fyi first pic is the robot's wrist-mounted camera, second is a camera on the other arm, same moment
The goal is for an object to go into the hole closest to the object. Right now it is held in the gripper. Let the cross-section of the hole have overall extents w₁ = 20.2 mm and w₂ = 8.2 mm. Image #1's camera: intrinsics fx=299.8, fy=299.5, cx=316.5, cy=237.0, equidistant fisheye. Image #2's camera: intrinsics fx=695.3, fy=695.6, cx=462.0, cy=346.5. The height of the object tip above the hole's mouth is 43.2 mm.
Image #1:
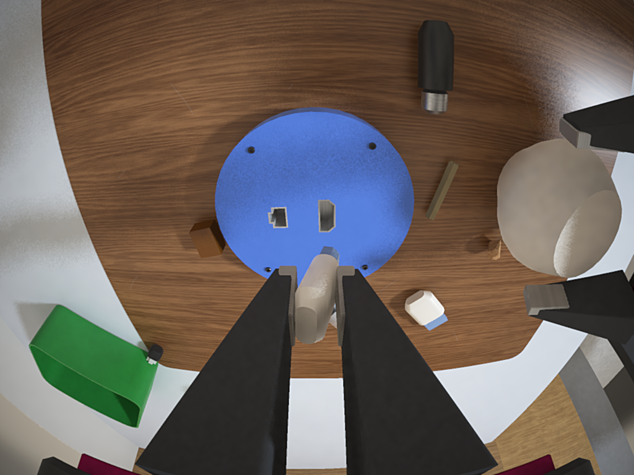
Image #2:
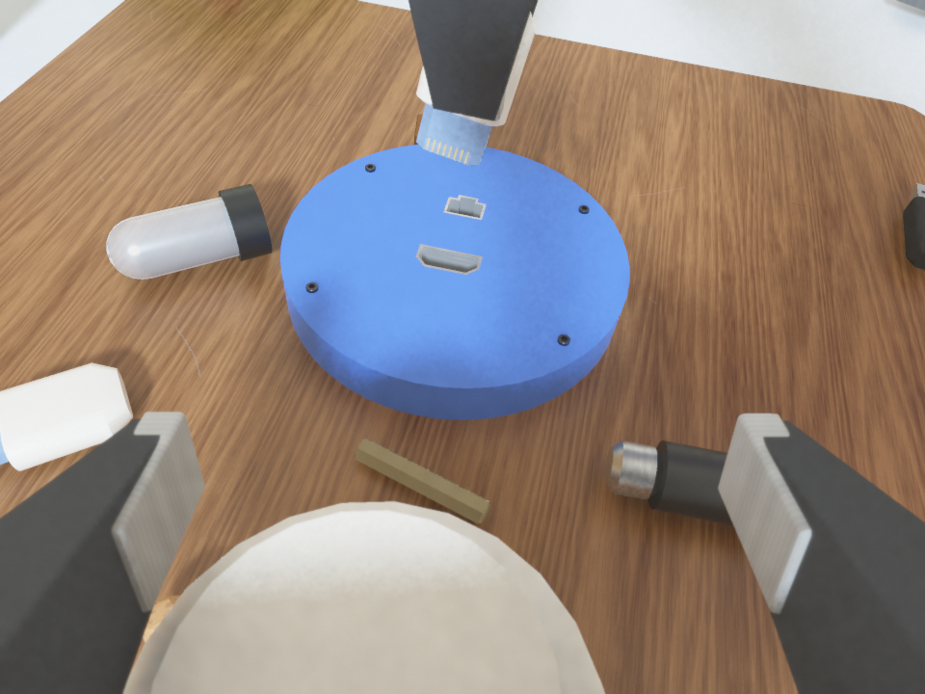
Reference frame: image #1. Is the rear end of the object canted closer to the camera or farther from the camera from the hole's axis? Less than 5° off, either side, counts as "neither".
closer

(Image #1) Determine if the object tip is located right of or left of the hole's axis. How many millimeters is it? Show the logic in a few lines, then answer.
Leading end at (331,265), hole at (326,216)
Gap along the axis ≈ 43.2 mm
Pushed straight in, it lands at (328,219)
Its miss has a component of 1.0 px right
Scale that way ≈ 1.69 px/mm
Offset = 1.0 / 1.69 = 0.6 mm
Final answer: 0.6 mm right

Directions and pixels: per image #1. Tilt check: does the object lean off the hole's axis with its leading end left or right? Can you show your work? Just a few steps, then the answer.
Leading end at (331,265)
30 mm back along its center line: (316,301)
If it were straight, that would be at (333,311)
The difference has a component of 16.9 px left
At about 2.54 px/mm, that's 16.9 / 2.54 = 6.7 mm
Its rear end leans asin(6.7 / 30) = 13° that way, so its leading end points right
Final answer: right

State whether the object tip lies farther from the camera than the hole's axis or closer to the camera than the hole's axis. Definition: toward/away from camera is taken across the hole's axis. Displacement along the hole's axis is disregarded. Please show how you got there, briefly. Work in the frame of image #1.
Image #1: leading end at (331,265), hole at (326,216)
Image #2: leading end at (448,153), hole at (448,260)
Let g be the gap along the axis, d the offset away from image #1's camera, and s the offset to the right in image #1
s ≈ 0.6 mm
In image #1 it looks 23.2 mm out along the axis: 0.49 g + 0.87 d = 23.2
In image #2 it looks 30.9 mm out along the axis: 0.72 g + 0.09 d - 0.69 s = 30.9
Solving: g = 43.2 mm, d = 2.3 mm
Final answer: farther
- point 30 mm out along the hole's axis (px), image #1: (328,245)
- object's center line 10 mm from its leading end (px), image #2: (457,120)
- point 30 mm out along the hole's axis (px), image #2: (453,189)
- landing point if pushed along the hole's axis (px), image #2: (440,260)

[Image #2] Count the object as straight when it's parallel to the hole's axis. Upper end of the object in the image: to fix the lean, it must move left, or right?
left

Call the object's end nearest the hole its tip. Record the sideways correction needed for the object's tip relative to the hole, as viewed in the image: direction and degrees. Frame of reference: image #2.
Right, 11°
